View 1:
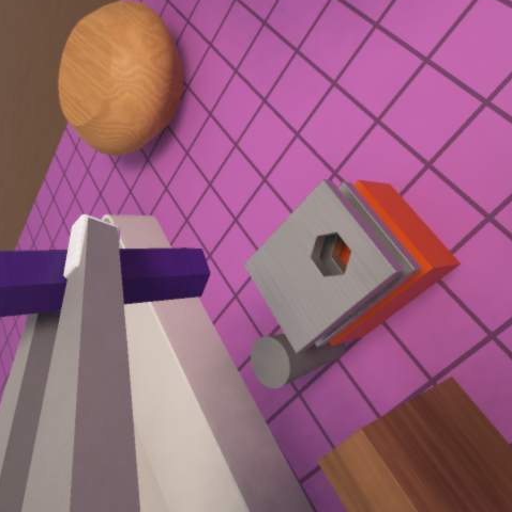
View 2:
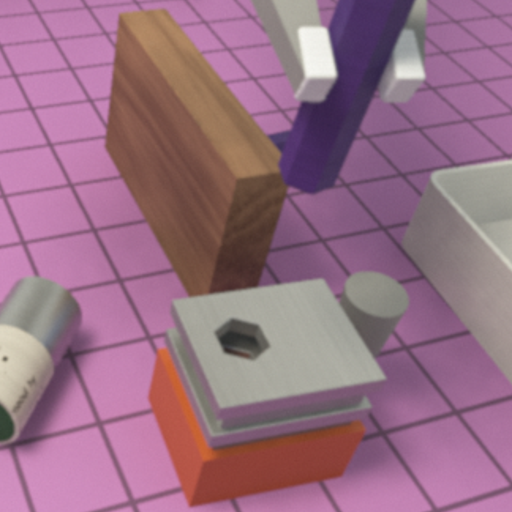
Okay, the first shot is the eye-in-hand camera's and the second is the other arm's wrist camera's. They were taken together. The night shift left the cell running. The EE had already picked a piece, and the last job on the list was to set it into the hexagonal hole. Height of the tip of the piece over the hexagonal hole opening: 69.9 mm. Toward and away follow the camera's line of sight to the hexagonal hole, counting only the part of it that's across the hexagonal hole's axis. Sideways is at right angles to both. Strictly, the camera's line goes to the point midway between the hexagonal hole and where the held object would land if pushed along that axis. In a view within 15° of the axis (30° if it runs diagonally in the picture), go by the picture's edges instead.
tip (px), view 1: (196, 271)
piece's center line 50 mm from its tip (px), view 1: (35, 280)
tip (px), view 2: (304, 178)
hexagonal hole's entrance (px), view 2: (242, 338)
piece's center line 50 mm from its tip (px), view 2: (366, 24)

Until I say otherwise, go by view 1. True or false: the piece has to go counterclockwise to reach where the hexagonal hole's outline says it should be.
True.

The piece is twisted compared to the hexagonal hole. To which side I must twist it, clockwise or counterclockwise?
Counterclockwise
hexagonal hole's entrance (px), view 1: (329, 254)

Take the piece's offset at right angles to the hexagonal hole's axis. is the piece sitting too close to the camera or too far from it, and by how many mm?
too far from the camera, 3 mm

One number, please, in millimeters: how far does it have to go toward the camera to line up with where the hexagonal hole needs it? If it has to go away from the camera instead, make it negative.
+3 mm
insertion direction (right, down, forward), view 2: [-0.07, 0.72, 0.69]
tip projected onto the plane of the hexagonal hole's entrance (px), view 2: (253, 336)
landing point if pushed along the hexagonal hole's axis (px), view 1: (323, 260)
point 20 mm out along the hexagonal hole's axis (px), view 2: (254, 298)

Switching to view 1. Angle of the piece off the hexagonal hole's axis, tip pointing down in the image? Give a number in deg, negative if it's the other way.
1
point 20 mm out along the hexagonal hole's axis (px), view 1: (300, 256)
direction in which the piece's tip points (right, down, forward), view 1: [0.77, 0.05, 0.64]

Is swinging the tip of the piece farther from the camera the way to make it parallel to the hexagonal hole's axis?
yes
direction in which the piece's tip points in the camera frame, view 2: [-0.11, 0.69, 0.72]
